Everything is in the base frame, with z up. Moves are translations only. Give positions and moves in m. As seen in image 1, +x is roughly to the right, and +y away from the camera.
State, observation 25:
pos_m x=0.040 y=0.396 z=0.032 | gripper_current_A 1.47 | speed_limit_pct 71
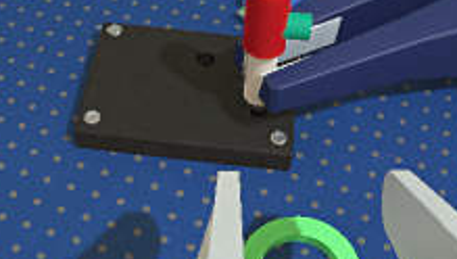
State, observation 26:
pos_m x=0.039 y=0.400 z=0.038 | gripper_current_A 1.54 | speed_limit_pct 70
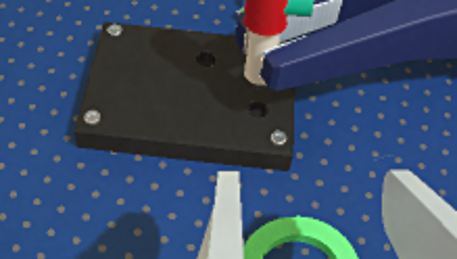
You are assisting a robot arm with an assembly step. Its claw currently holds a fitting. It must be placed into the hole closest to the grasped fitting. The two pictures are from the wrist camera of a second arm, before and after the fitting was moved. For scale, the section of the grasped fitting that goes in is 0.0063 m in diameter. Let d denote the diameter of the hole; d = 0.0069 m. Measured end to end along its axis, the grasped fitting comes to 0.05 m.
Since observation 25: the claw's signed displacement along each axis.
x=-0.001 y=0.004 z=0.006
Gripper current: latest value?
1.54 A
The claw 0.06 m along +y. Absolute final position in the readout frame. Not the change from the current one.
x=0.039 y=0.460 z=0.038
